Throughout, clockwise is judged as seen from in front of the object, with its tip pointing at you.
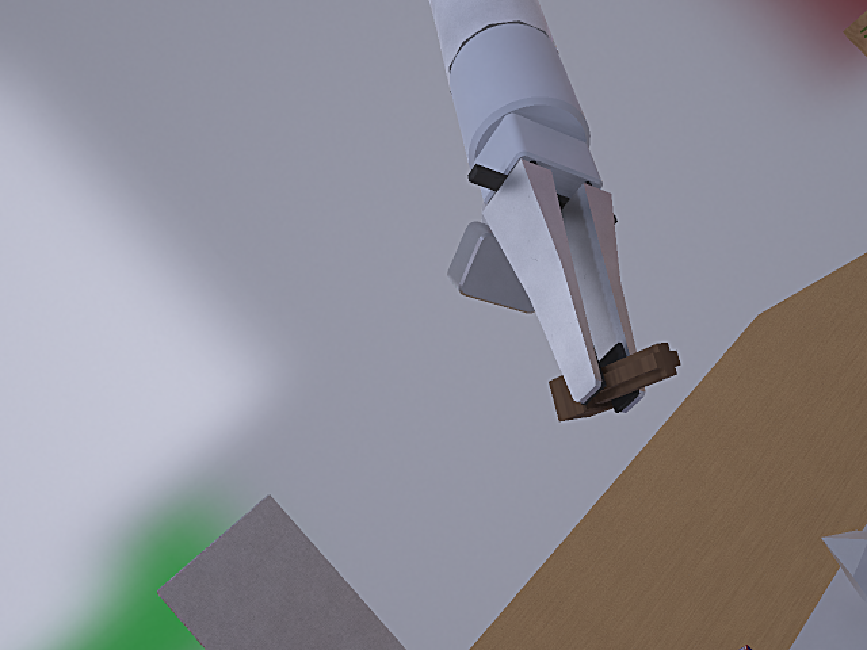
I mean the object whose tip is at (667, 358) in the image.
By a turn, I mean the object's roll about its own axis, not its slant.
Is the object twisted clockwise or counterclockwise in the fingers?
counterclockwise
